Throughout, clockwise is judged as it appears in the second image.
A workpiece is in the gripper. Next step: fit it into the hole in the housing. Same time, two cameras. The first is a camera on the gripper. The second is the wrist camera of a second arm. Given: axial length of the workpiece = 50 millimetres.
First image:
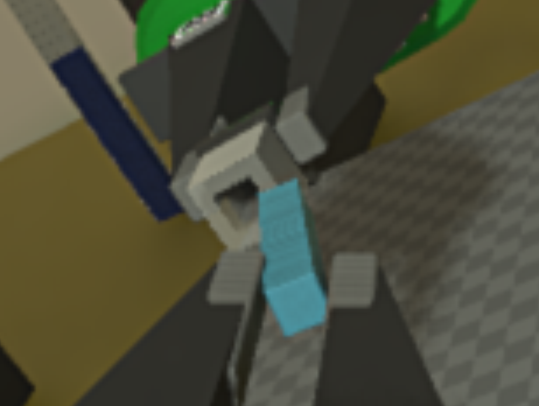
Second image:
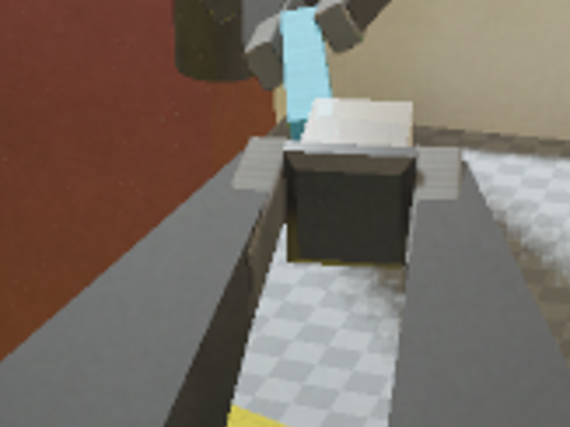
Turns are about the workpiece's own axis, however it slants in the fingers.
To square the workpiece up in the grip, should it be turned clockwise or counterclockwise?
counterclockwise
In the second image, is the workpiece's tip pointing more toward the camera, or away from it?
toward
